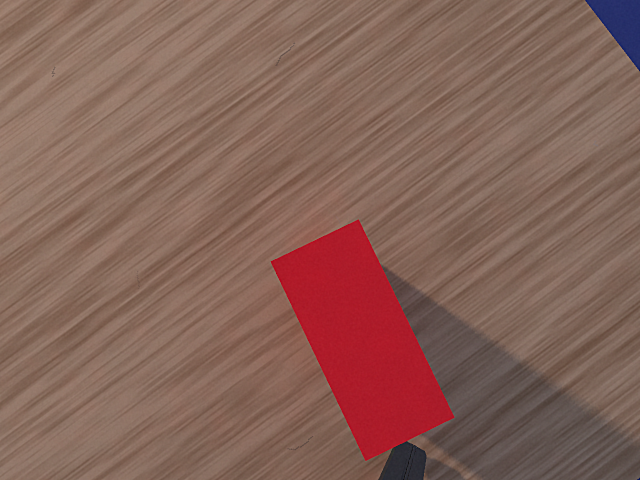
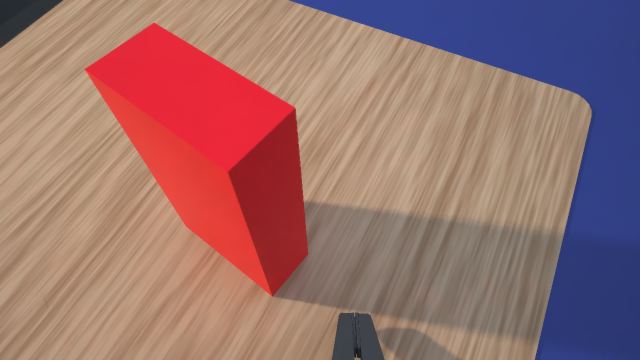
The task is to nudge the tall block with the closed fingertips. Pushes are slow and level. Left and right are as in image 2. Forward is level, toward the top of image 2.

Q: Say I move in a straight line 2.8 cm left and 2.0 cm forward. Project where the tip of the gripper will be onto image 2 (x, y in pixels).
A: (282, 265)

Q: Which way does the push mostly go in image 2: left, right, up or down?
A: left

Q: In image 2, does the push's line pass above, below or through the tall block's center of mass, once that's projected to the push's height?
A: Through it

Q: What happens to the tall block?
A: It slides along with almost no turn.
